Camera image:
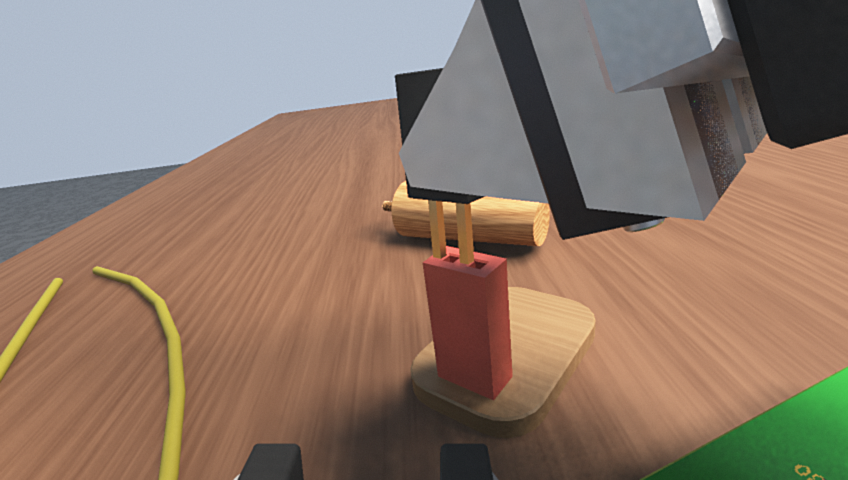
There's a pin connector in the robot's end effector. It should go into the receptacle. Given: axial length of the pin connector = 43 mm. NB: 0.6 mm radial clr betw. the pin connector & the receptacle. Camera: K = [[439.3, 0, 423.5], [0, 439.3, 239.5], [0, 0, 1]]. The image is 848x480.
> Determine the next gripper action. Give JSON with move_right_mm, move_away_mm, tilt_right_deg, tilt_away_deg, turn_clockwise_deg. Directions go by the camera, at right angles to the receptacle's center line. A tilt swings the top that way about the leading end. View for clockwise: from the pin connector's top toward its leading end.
{"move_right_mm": 2.6, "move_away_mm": 5.8, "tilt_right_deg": -1, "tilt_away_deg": -5, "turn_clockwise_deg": -1}

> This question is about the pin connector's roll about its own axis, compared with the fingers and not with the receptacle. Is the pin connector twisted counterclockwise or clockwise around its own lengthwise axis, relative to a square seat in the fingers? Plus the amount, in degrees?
0.0 degrees

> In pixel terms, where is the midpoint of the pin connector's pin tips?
[453, 259]

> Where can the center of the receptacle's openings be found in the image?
[463, 260]

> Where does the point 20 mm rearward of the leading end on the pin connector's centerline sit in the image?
[446, 176]

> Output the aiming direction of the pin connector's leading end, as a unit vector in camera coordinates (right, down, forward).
[0.09, 0.94, 0.32]

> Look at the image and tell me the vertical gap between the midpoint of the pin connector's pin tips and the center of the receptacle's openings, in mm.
4

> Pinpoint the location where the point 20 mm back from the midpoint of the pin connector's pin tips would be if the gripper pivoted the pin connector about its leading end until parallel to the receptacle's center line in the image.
[444, 178]

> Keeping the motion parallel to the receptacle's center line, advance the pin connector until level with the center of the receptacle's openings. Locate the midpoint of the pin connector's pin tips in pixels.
[454, 272]
